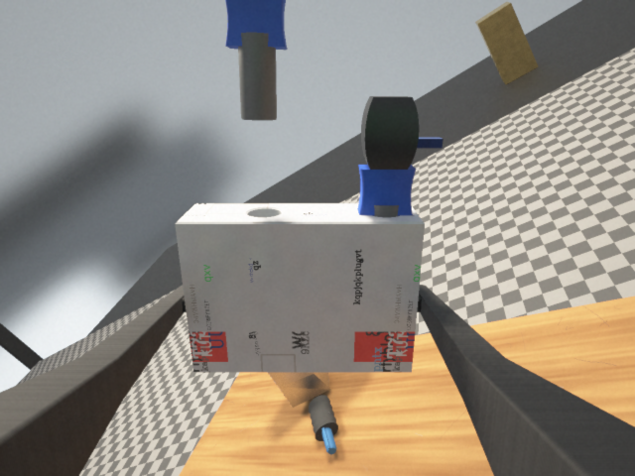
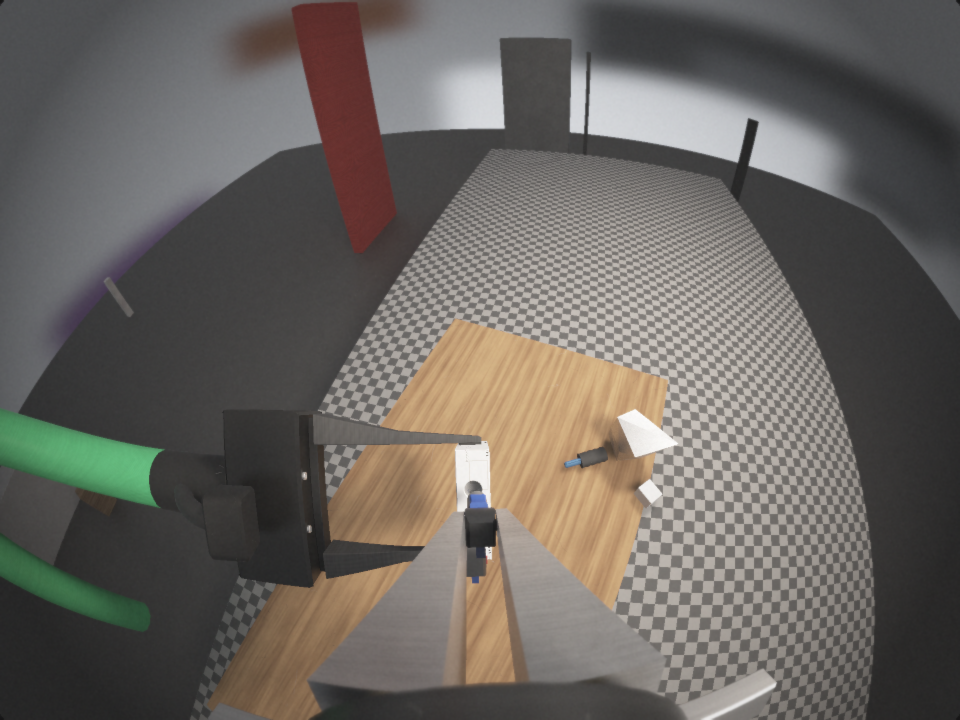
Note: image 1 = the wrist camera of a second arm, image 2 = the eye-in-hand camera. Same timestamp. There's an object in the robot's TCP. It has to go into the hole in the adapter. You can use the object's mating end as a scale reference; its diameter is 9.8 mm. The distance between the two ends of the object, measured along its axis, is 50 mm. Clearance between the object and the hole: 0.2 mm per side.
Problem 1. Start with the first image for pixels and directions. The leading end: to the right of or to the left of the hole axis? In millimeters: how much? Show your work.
Leading end at [259, 119], hole at [264, 211]
Gap along the axis ≈ 26.0 mm
Pushed straight in, it lands at [263, 210]
Its miss has a component of 0.8 px left
Scale that way ≈ 3.42 px/mm
Offset = 0.8 / 3.42 = 0.2 mm
Final answer: Left, 0.2 mm

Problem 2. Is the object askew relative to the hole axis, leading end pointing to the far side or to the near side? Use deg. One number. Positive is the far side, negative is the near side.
-2

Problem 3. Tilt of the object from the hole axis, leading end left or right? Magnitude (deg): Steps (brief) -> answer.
Leading end at [259, 119]
20 mm back along its center line: [256, 40]
If it were straight, that would be at [255, 39]
The difference has a component of 1.8 px right
At about 3.89 px/mm, that's 1.8 / 3.89 = 0.5 mm
Its back end leans asin(0.5 / 20) = 1° that way, so its leading end points left
Final answer: Left, 1 degree

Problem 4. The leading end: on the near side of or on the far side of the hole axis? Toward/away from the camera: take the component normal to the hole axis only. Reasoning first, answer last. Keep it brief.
The first image: leading end at [259, 119], hole at [264, 211]
The second image: leading end at [476, 499], hole at [473, 489]
Let g be the gap along the axis, d the offset away from the first image's camera, and s the offset to the right in the first image
s ≈ -0.2 mm
In the first image it looks 25.5 mm out along the axis: 0.96 g + 0.28 d = 25.5
In the second image it looks 2.0 mm across the axis (right is positive): 0.98 d + 0.2 s = 2.0
Solving: g = 26.0 mm, d = 2.1 mm
Final answer: Far side

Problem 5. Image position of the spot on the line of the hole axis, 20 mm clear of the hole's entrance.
[261, 142]

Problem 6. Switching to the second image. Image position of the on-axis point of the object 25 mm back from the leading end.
[478, 514]

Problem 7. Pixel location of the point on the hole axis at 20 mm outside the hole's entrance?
[472, 498]

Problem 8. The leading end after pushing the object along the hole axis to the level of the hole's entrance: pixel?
[476, 488]

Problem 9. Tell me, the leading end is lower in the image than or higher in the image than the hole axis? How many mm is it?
Higher, 0.6 mm
